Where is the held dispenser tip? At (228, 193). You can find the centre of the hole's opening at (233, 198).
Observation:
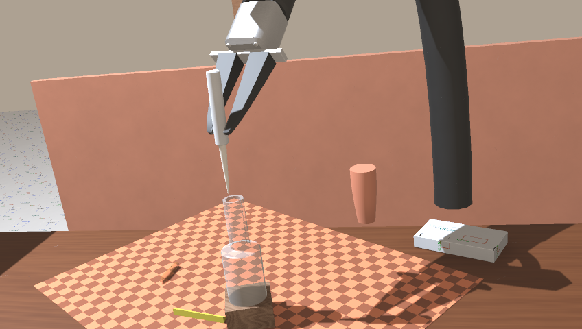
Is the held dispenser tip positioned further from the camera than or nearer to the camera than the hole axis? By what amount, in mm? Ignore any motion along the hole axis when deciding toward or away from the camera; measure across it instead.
Hard to tell from this view: probably between 12.0 mm nearer and 1.0 mm further. A closer look or another angle would help.
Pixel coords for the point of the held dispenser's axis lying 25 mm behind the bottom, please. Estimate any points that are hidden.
(225, 171)
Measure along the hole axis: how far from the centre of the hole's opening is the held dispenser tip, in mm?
8.9 mm
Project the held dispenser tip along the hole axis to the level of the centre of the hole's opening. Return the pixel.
(229, 200)
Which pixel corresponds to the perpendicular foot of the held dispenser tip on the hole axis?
(231, 191)
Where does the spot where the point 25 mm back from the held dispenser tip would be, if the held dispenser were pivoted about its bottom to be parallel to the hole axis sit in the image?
(225, 171)
